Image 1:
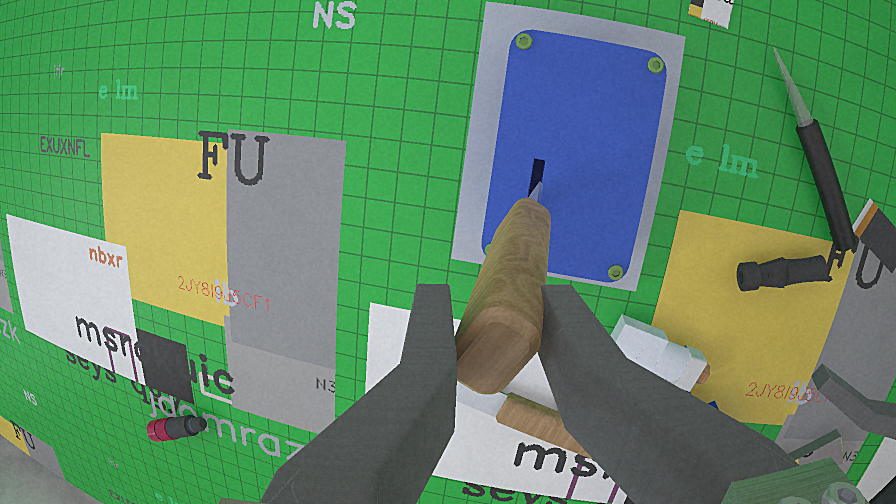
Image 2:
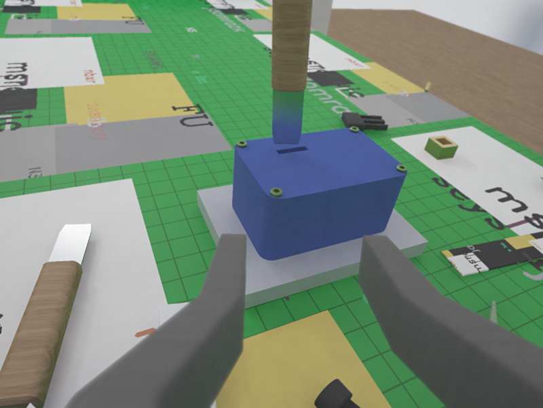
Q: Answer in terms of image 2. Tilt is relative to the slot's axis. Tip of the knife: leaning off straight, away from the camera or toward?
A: Away
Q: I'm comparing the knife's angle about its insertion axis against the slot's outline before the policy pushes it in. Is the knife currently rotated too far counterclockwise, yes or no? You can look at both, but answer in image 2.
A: No.
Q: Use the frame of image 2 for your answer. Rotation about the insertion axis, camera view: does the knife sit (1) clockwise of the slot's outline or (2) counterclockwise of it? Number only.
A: 1
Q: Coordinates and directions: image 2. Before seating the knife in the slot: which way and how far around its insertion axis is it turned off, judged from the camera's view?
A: clockwise 25°
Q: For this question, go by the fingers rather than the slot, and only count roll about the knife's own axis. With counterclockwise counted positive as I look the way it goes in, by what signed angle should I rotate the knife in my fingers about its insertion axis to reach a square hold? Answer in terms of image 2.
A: 30°
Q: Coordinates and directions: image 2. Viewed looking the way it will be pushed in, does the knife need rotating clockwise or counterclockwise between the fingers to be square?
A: counterclockwise
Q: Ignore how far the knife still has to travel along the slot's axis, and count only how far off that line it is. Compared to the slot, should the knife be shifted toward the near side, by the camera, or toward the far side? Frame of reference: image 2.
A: Toward the far side, 1 mm.
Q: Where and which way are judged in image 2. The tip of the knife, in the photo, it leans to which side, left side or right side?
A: right
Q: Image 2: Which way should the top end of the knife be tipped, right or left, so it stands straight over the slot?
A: It should be tipped right.
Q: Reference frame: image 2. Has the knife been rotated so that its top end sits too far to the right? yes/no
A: no
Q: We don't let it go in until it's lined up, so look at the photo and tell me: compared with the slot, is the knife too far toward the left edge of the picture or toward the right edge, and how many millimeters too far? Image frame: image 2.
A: Toward the left edge, 5 mm
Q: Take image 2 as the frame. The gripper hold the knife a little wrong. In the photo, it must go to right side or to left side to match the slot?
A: Right side
